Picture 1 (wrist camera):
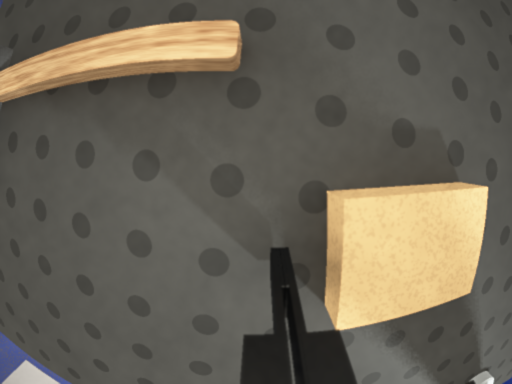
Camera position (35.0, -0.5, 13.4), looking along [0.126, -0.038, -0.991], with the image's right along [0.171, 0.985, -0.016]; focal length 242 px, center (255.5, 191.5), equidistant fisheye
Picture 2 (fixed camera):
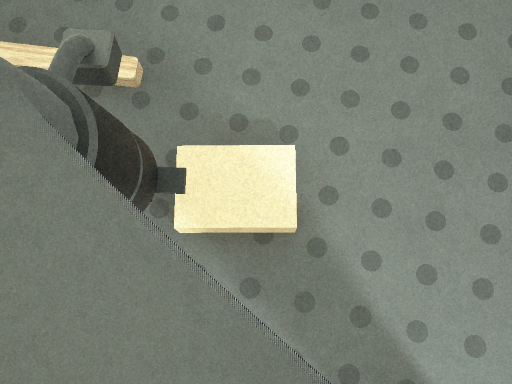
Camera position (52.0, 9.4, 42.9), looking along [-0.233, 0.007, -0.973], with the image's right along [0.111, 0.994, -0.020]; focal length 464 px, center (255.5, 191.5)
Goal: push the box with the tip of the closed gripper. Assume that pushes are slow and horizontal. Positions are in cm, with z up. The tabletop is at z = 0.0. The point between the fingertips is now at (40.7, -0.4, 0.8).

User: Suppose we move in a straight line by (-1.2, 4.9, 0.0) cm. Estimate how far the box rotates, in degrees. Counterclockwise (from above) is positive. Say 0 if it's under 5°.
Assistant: -8
